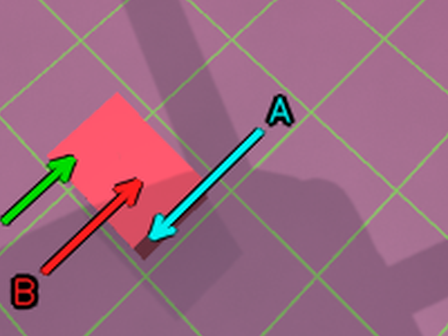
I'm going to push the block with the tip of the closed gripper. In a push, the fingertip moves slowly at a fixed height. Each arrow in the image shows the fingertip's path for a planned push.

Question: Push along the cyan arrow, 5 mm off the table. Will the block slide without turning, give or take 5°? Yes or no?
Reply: No
